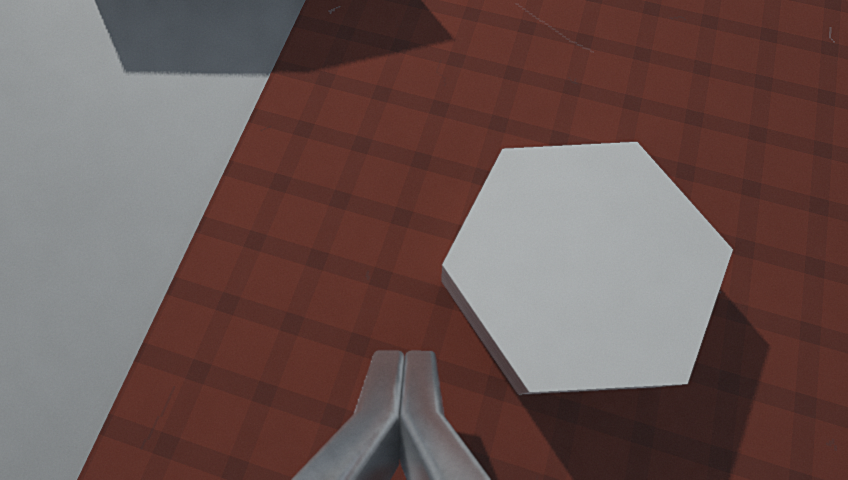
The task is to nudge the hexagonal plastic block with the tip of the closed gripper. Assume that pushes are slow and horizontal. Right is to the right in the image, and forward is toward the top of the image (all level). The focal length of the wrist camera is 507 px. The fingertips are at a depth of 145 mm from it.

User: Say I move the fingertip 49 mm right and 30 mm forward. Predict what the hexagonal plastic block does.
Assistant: It slides along with almost no turn.

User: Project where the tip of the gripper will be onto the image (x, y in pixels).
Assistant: (566, 275)

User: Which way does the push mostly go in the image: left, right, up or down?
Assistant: right

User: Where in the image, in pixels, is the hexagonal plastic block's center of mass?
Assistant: (578, 266)

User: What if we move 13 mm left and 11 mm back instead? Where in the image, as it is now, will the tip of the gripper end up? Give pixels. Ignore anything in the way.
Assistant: (357, 419)

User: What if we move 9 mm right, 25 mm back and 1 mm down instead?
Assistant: (438, 474)
